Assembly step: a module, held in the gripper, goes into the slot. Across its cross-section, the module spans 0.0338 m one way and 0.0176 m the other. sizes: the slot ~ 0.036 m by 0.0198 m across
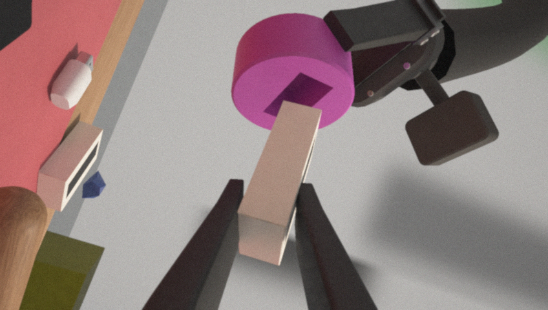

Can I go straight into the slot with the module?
No. Swing the module's rear end 14 deg right and 9 deg farther from the camera, pivoting on its tip. Roll it 29 deg clockwise, as seen from its rear end. Move the module 0.12 cm left and 0.26 cm farther from the camera. Then slide it straight in.
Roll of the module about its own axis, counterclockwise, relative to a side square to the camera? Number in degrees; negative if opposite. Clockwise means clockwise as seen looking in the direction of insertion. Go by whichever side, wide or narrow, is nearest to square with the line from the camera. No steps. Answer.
7
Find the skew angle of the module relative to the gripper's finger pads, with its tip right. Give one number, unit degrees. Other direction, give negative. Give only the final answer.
14
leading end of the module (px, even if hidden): (298, 130)
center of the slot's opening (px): (296, 100)
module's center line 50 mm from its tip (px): (268, 217)
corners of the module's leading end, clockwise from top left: (284, 100), (321, 109), (311, 156), (279, 147)
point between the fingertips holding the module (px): (269, 203)
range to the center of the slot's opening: 19.0 cm
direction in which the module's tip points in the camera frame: [0.28, -0.74, 0.61]
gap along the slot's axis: 2.06 cm
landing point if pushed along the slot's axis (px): (298, 97)
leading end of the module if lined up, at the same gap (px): (296, 133)
